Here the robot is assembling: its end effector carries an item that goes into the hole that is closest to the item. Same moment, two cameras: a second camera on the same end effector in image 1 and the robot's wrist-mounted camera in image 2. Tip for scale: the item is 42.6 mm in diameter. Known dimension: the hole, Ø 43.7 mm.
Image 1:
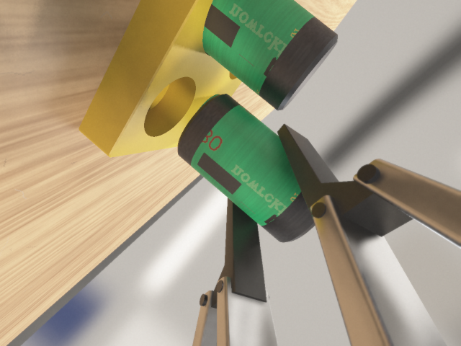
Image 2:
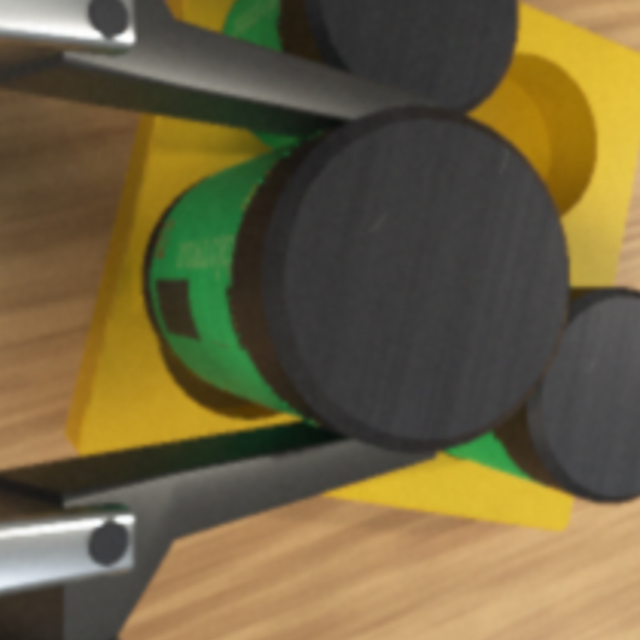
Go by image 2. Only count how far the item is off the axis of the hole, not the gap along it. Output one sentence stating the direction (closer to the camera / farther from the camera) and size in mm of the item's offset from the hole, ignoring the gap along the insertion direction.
The item is 9.3 mm closer to the camera.
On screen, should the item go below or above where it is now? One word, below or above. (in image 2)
below
